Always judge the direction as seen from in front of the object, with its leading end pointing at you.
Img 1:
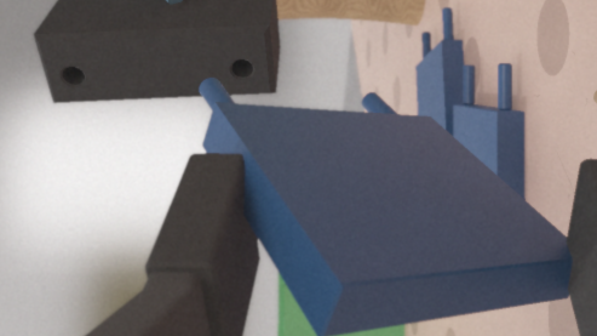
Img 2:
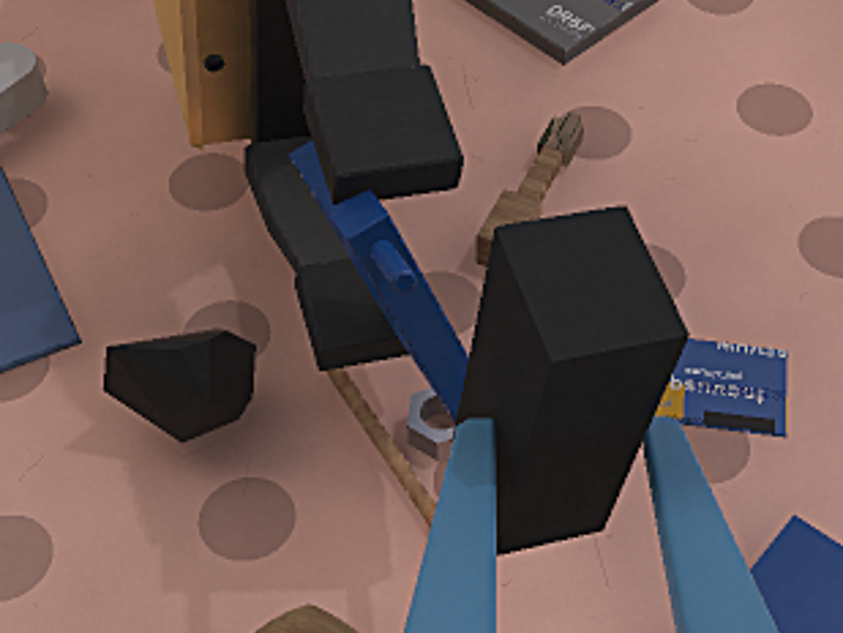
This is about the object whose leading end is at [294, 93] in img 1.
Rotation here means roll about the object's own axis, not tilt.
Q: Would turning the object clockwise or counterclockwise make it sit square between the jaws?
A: Clockwise

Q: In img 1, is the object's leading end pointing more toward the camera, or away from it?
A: Away
